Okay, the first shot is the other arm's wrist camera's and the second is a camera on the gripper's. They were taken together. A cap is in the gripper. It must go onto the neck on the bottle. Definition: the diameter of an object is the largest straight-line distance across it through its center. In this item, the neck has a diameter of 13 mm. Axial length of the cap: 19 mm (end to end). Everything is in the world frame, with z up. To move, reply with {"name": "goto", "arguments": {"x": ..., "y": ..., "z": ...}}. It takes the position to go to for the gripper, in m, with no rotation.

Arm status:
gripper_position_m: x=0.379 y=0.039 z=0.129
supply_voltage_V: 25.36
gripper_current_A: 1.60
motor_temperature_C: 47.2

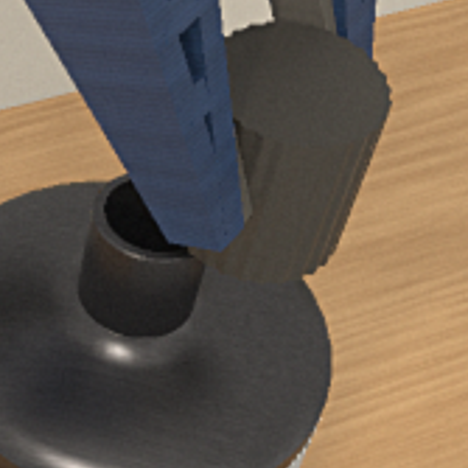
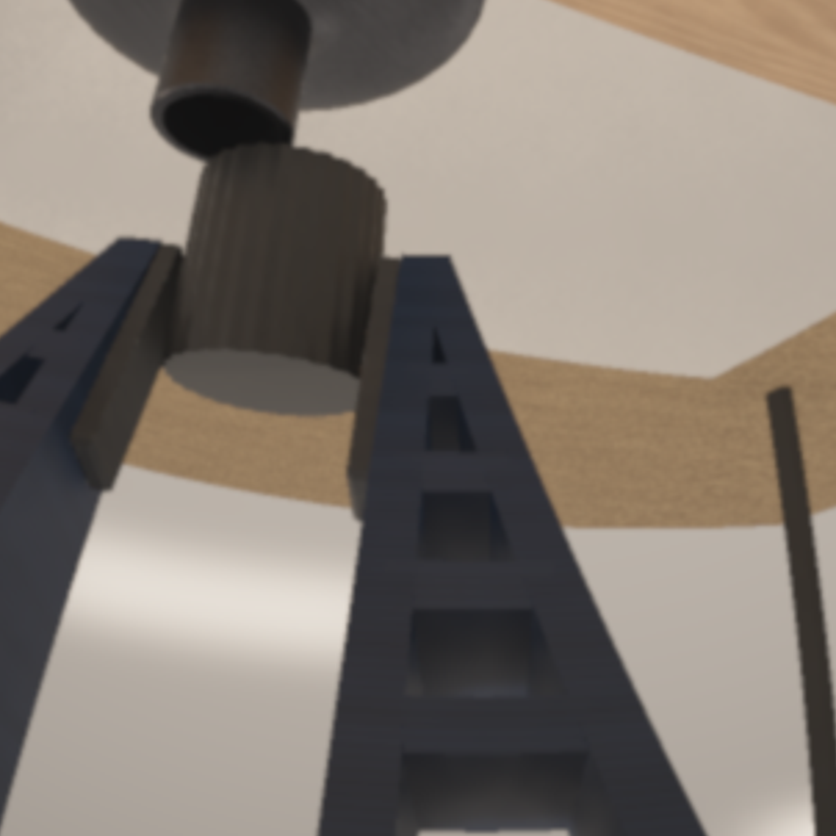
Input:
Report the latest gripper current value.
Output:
1.60 A
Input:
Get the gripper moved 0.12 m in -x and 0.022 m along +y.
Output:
{"name": "goto", "arguments": {"x": 0.259, "y": 0.061, "z": 0.129}}
